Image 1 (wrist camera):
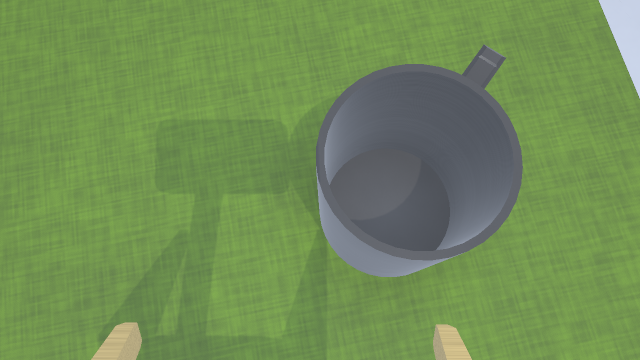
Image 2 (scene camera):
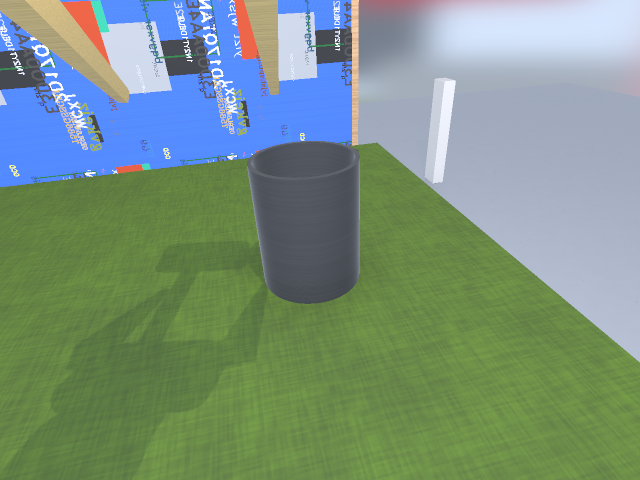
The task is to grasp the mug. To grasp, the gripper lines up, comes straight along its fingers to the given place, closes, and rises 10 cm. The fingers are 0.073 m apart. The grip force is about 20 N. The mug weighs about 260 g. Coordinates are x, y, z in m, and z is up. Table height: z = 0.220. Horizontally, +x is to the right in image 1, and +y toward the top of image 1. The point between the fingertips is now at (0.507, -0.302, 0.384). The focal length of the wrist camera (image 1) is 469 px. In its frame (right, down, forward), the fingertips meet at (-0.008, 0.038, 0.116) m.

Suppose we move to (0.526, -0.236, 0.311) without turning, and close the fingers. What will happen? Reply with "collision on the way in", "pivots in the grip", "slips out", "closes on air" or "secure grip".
secure grip

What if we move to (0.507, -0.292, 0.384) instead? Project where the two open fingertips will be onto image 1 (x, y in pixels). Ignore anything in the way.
(143, 287) and (431, 289)

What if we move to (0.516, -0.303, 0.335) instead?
(218, 326) and (428, 327)
